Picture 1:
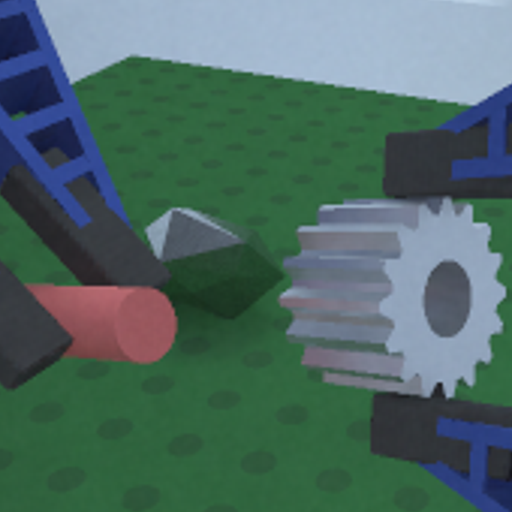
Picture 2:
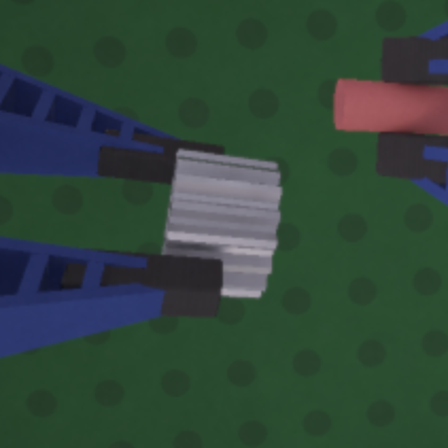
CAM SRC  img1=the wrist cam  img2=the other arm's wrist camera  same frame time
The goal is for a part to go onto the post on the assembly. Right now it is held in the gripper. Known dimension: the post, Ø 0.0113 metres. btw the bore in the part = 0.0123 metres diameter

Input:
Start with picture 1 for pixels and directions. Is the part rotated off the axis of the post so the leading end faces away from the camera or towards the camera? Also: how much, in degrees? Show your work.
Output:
If it were straight, the part would be seen about 53° from end-on
It's seen about 46° from end-on
Its rear end leans 53 - 46 = 7° towards the camera, so its leading end points away from the camera
Final answer: Away, 7 deg

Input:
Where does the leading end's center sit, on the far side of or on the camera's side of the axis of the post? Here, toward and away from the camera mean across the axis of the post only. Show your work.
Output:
Picture 1: leading end at [350, 293], post at [146, 325]
Picture 2: leading end at [266, 229], post at [339, 104]
Let g be the gap along the axis, d the offset away from picture 1's camera, and s the offset downward in picture 1
s ≈ -6.3 mm
In picture 1 it looks 32.4 mm out along the axis: 0.65 g + 0.76 d + 0.03 s = 32.4
In picture 2 it looks 15.6 mm out along the axis: 0.98 g + 0.1 d + 0.18 s = 15.6
Solving: g = 13.9 mm, d = 31.0 mm
Final answer: Far side

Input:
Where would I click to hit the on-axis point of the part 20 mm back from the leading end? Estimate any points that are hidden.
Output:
[441, 298]

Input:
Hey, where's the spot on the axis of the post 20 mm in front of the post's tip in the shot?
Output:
[247, 330]

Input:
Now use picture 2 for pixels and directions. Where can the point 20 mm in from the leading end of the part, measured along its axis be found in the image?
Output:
[174, 220]

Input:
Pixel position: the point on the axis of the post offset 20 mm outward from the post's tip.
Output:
[245, 98]

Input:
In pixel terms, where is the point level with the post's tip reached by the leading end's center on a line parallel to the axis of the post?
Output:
[324, 228]

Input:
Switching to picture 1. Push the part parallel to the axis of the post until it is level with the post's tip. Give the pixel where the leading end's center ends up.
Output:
[288, 292]

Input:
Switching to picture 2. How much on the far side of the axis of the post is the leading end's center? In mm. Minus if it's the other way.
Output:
+13.2

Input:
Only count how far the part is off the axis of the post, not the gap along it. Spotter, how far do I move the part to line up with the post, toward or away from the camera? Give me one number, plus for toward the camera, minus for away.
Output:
+13.2 mm
